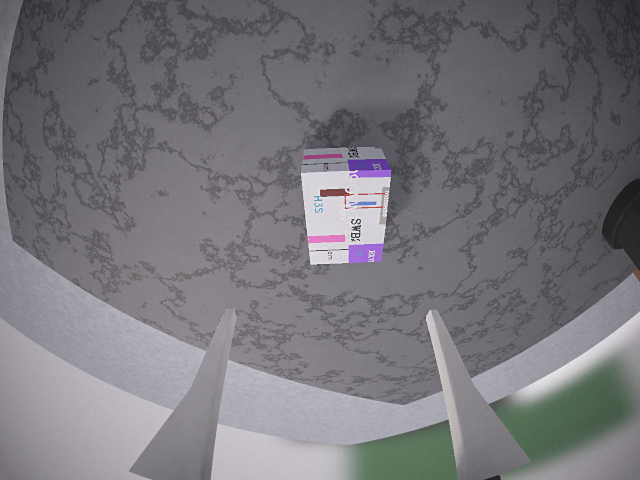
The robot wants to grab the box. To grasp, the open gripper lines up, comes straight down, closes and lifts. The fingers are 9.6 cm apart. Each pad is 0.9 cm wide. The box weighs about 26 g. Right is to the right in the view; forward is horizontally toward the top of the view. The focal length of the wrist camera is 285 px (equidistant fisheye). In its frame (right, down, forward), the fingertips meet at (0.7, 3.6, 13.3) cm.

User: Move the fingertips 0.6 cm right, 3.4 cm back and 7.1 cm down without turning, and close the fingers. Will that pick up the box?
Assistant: No

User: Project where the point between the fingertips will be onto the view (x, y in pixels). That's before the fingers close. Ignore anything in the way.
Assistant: (336, 260)

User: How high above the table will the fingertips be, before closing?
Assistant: 1.8 cm
